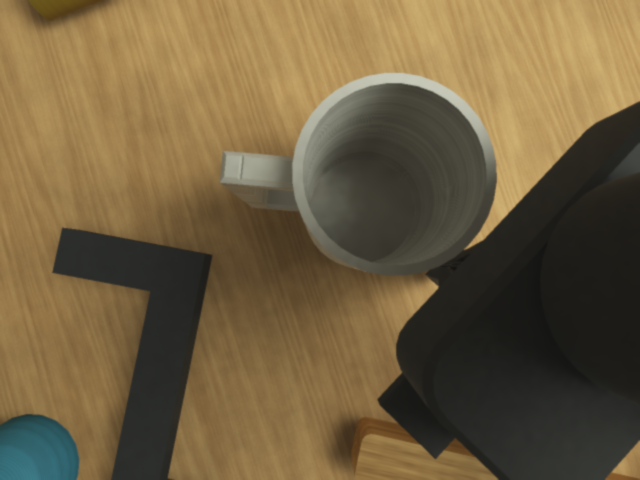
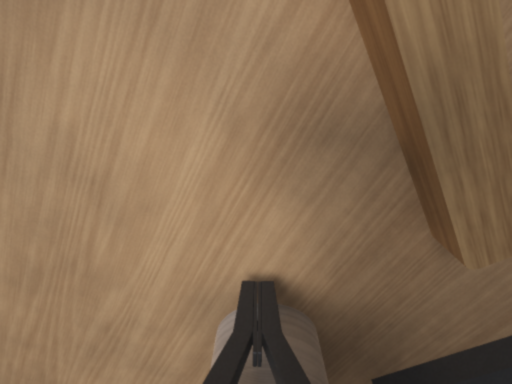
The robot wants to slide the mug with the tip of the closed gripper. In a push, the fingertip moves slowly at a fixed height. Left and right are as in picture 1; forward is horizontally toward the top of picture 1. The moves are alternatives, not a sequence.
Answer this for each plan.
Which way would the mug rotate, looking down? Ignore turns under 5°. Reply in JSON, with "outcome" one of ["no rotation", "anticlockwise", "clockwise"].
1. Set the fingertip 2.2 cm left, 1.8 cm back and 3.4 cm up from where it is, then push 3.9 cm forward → {"outcome": "anticlockwise"}
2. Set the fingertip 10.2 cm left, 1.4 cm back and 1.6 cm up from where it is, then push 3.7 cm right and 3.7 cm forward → {"outcome": "no rotation"}
